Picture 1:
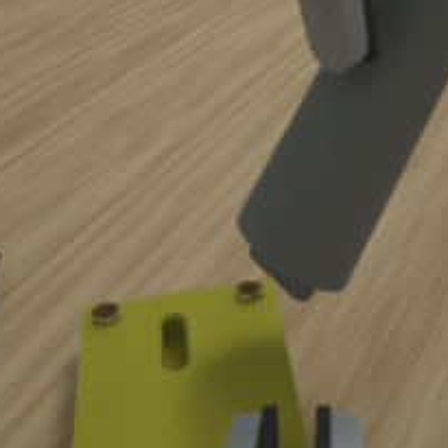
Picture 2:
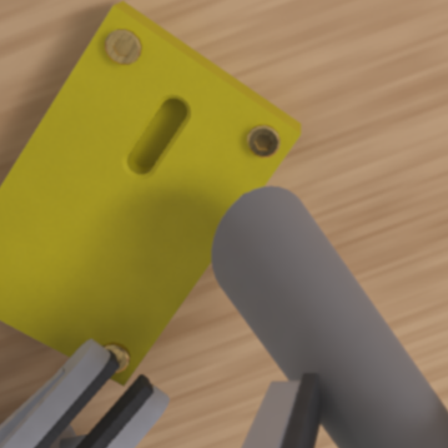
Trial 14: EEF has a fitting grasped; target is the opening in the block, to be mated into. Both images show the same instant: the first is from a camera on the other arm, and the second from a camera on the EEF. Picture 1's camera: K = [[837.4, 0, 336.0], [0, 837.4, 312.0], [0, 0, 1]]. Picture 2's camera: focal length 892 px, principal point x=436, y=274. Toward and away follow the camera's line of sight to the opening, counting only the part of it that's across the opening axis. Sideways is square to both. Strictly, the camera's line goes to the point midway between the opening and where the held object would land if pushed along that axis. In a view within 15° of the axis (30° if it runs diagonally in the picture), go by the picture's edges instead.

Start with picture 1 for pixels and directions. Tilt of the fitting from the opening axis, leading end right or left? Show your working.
Leading end at x=277, y=275
50 mm back along its center line: x=395, y=53
If it were straight, that would be at x=248, y=33
The difference has a component of 145.1 px right
At about 5.76 px/mm, that's 145.1 / 5.76 = 25.2 mm
Its rear end leans asin(25.2 / 50) = 30° that way, so its leading end points left
So: left
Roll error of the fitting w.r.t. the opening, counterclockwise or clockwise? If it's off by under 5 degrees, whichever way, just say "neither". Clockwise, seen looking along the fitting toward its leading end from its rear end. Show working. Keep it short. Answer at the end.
Across its leading end, its midline runs from x=252, y=251 to x=304, y=301
Matched to the opening, that would run from x=272, y=254 to x=283, y=299
So it's rolled about 37° counterclockwise
So: counterclockwise
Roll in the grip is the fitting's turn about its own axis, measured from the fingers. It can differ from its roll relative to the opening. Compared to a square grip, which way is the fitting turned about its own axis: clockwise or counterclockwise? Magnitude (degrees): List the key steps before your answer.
Across its leading end, its midline runs from x=252, y=251 to x=304, y=301
Square in the fingers, that would run from x=249, y=252 to x=307, y=300
So it's rolled about 7° clockwise
So: clockwise, 7 degrees
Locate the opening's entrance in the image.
x=173, y=341
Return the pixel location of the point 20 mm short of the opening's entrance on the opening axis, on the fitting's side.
x=155, y=263
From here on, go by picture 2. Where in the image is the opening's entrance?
x=156, y=137
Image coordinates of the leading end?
x=248, y=227
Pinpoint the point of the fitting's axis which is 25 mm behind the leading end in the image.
x=302, y=303
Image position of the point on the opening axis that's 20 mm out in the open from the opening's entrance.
x=139, y=162
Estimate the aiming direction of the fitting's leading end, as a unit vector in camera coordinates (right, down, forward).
[-0.52, -0.57, 0.63]
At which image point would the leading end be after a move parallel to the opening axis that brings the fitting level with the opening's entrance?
x=252, y=207
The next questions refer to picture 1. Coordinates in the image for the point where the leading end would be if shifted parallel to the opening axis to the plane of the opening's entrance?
x=284, y=327
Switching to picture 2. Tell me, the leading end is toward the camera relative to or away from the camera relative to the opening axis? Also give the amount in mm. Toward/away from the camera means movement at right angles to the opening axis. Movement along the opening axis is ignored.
away, 6.5 mm
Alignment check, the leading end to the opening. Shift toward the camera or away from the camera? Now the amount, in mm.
toward, 6.5 mm
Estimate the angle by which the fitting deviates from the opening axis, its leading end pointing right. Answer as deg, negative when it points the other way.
-30
